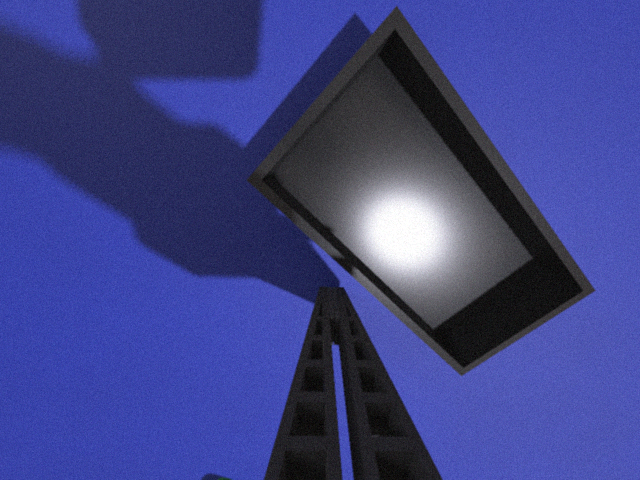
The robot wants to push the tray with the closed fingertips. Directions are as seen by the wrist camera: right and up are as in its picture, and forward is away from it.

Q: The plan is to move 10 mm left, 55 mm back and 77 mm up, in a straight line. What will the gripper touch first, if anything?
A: The tray

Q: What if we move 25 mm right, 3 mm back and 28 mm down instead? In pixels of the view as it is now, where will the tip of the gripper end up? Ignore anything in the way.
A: [377, 352]
